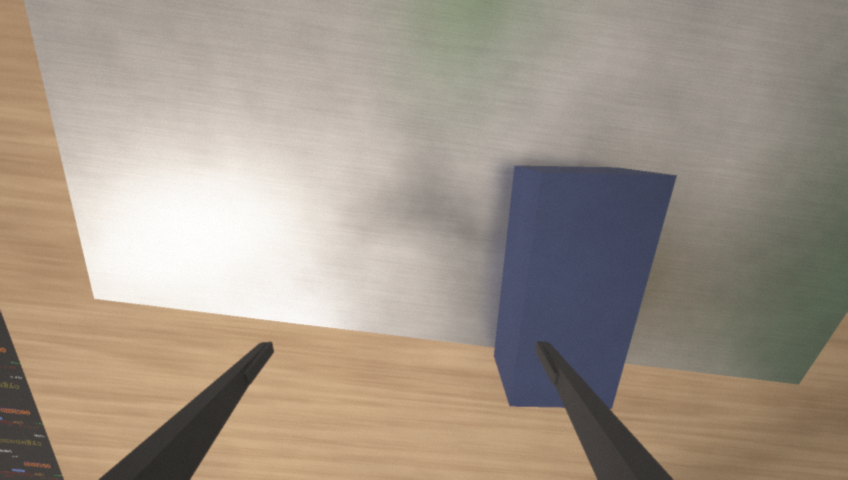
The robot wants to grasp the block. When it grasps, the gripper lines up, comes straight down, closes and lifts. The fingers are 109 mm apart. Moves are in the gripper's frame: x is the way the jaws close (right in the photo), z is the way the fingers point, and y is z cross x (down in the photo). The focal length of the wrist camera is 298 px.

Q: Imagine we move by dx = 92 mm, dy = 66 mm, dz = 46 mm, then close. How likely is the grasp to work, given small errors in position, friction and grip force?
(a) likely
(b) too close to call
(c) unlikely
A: b

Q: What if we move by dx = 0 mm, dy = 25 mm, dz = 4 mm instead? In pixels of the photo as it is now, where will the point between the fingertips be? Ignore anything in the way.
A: (406, 388)

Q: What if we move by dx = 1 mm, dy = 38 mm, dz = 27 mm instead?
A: (411, 372)

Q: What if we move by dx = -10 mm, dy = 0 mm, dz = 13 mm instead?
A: (383, 328)

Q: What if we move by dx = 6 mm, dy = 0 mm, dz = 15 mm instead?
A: (419, 324)

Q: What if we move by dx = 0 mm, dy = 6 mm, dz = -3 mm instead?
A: (403, 363)

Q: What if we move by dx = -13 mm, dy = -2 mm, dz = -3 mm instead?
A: (370, 347)

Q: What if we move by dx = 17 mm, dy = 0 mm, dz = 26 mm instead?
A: (442, 312)

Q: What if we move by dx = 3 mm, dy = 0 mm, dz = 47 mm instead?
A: (415, 291)
